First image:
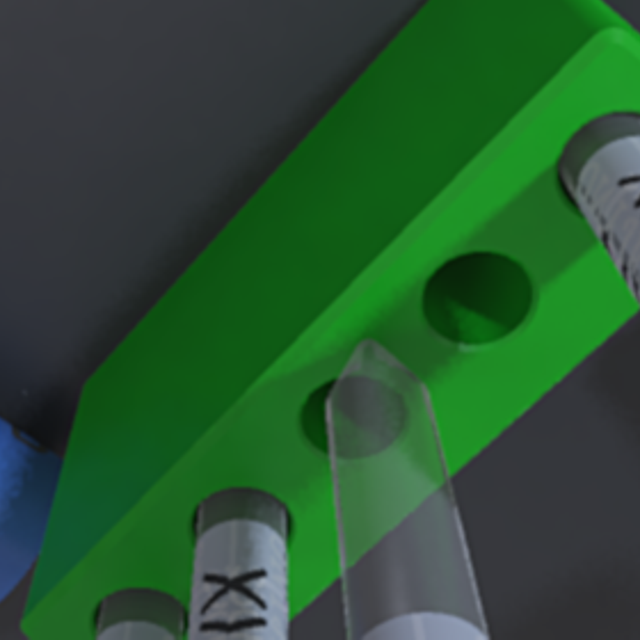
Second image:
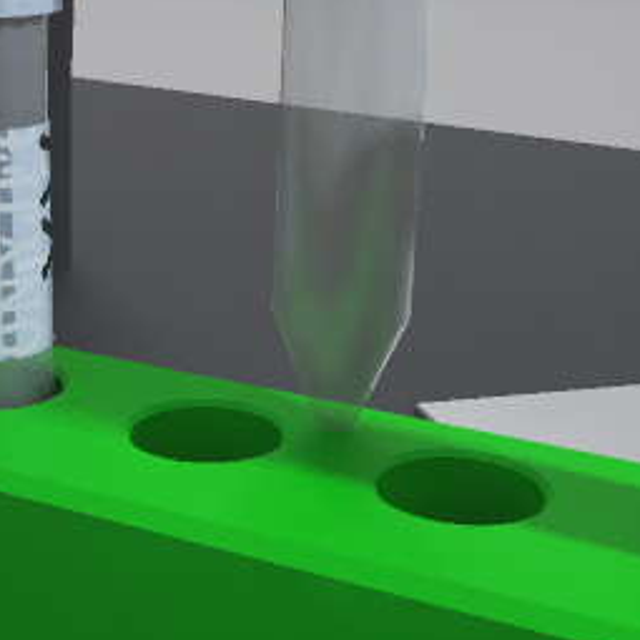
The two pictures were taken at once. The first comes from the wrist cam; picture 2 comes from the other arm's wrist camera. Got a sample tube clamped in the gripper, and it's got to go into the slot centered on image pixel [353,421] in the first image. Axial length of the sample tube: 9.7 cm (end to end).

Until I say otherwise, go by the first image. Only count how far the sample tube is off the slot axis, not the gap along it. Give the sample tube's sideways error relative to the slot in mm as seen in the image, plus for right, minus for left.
+3.5 mm

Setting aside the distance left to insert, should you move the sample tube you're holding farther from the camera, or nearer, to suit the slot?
Farther

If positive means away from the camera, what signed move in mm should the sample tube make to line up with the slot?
+12.5 mm
